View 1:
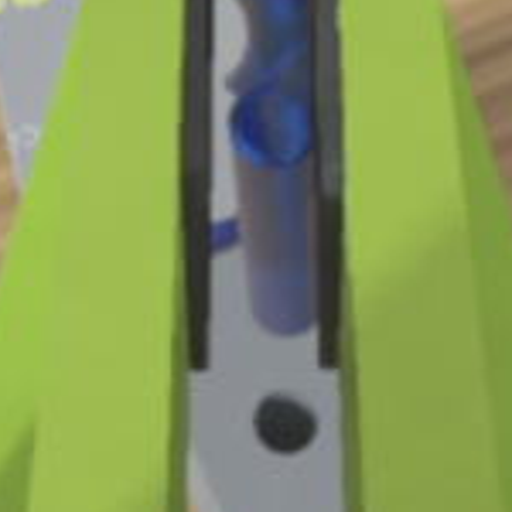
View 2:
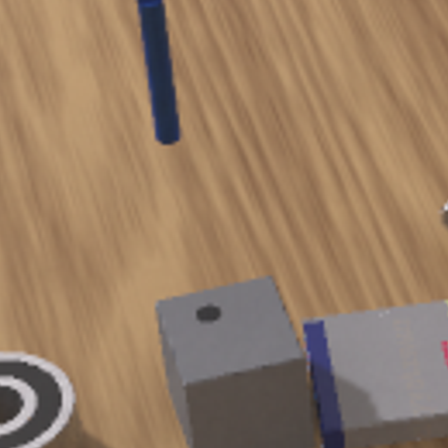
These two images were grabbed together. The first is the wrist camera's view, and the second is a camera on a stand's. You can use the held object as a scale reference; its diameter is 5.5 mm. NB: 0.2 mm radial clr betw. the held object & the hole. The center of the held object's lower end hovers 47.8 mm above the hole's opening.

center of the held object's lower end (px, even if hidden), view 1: x=287, y=300
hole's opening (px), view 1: x=286, y=421
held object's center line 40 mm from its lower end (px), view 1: x=272, y=80
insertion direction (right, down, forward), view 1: [-0.01, 0.52, 0.86]
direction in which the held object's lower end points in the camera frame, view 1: [0.01, 0.52, 0.85]
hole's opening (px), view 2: x=208, y=314
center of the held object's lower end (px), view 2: x=168, y=138
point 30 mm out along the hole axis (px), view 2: x=194, y=207
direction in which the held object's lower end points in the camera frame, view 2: [0.05, 0.68, 0.73]
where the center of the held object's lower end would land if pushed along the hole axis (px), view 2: x=193, y=312
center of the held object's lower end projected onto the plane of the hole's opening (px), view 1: x=283, y=462
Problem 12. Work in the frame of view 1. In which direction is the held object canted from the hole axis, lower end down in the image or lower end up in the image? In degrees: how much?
0 degrees
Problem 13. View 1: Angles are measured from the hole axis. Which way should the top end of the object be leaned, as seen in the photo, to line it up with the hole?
Right
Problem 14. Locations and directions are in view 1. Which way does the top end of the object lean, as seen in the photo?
Left
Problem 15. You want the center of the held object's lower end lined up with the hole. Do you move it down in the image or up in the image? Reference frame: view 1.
up
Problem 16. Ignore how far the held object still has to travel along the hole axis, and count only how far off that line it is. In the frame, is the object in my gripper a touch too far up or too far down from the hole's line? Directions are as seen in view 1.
down
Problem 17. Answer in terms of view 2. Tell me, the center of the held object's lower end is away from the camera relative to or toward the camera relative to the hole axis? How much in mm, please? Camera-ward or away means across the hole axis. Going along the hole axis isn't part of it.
away, 1.2 mm
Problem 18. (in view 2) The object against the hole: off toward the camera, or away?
away
